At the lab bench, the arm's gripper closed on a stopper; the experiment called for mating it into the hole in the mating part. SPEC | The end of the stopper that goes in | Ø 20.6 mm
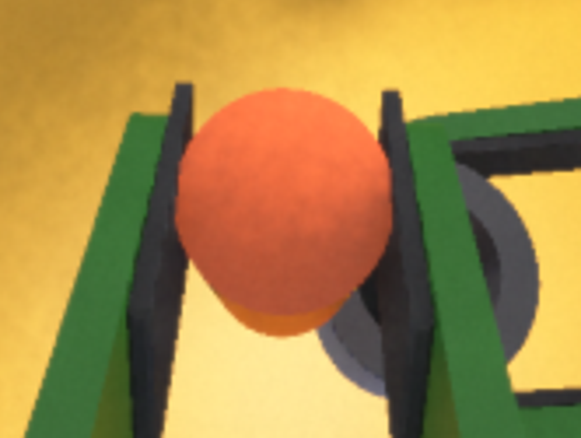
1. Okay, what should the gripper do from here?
Shift the stopper 20.9 mm right. Then push it straight in.
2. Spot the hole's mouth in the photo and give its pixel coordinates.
(427, 268)
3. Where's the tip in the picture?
(282, 256)
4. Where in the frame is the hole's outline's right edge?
(501, 268)
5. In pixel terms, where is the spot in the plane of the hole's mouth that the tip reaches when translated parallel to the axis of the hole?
(282, 270)
